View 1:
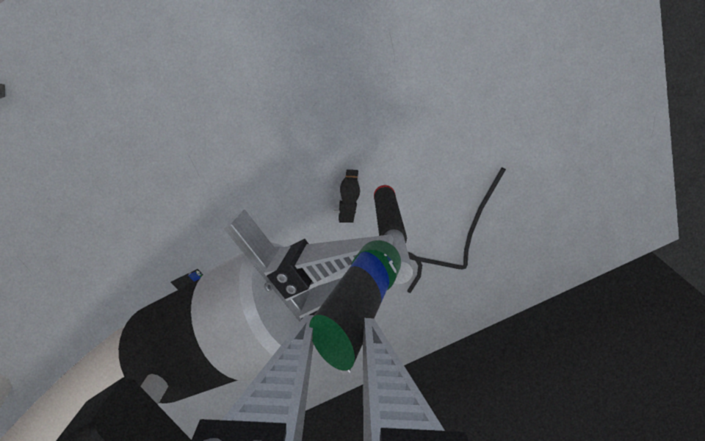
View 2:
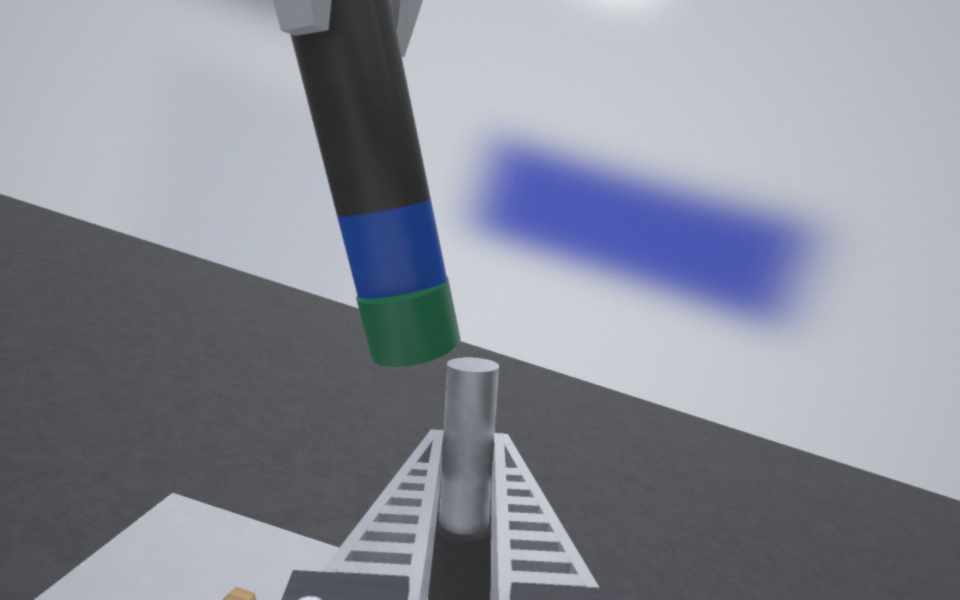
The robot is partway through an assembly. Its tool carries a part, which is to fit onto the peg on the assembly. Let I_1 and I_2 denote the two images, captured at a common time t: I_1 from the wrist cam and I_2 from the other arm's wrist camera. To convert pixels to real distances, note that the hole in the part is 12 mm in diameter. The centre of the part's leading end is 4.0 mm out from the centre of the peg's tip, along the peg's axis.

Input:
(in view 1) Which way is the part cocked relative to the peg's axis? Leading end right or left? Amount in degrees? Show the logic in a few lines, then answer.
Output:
Leading end at (379, 260)
50 mm back along its center line: (350, 311)
If it were straight, that would be at (387, 328)
The difference has a component of 33.5 px left
At about 2.95 px/mm, that's 33.5 / 2.95 = 11.4 mm
Its back end leans asin(11.4 / 50) = 13° that way, so its leading end points right
=> right, 13°

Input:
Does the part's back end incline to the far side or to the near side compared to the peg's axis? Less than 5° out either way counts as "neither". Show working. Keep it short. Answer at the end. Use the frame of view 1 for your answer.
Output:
Leading end at (379, 260)
50 mm back along its center line: (350, 311)
If it were straight, that would be at (387, 328)
The difference has a component of 19.7 px to the near side
At about 2.49 px/mm, that's 19.7 / 2.49 = 7.9 mm
Its back end leans asin(7.9 / 50) = 9° that way, so its leading end points to the far side
=> near side

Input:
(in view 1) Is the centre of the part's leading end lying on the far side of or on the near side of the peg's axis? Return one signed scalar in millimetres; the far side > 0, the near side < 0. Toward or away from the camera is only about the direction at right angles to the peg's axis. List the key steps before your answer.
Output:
View 1: leading end at (379, 260), peg at (400, 272)
View 2: leading end at (416, 347), peg at (473, 364)
Let g be the gap along the axis, d the offset away from view 1's camera, and s the offset to the right in view 1
s ≈ -8.4 mm
In view 1 it looks -7.0 mm out along the axis: 0.49 g + 0.87 d + 0.04 s = -7.0
In view 2 it looks 2.8 mm out along the axis: 0.96 g - 0.1 d + 0.25 s = 2.8
Solving: g = 4.1 mm, d = -10.0 mm
=> -10.0

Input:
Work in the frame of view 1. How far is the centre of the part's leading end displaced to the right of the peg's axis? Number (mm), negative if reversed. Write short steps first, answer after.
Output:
Leading end at (379, 260), peg at (400, 272)
Gap along the axis ≈ 4.0 mm
Pushed straight on, it lands at (379, 256)
Its miss has a component of 18.3 px left
Scale that way ≈ 2.18 px/mm
Offset = 18.3 / 2.18 = 8.4 mm
=> -8.4
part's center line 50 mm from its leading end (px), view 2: (360, 107)
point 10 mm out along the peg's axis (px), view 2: (475, 320)
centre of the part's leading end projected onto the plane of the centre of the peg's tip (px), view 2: (415, 366)
